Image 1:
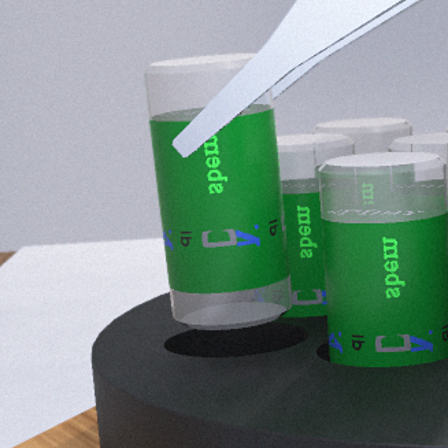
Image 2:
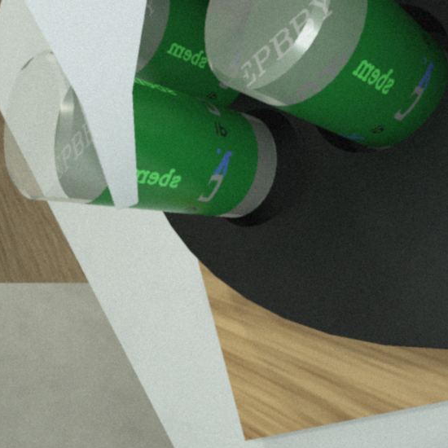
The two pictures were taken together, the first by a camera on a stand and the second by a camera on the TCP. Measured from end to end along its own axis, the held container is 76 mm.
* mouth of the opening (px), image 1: (236, 338)
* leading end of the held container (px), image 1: (233, 315)
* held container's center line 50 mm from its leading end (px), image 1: (215, 150)
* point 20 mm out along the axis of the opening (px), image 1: (231, 274)
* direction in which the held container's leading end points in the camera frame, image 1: [0.08, 0.97, 0.25]
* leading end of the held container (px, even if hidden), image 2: (239, 167)
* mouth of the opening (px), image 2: (250, 168)
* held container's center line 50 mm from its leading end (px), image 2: (120, 142)
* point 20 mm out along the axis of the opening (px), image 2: (212, 157)
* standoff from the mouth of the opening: 7.7 mm
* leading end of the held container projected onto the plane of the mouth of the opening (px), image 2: (253, 170)
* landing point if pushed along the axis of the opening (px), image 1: (235, 340)

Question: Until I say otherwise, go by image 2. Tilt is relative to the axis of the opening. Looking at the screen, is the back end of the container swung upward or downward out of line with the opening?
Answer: downward

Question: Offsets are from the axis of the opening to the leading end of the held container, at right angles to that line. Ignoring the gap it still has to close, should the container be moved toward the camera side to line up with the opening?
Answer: No

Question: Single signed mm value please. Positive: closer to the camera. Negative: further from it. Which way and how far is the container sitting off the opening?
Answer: 1.6
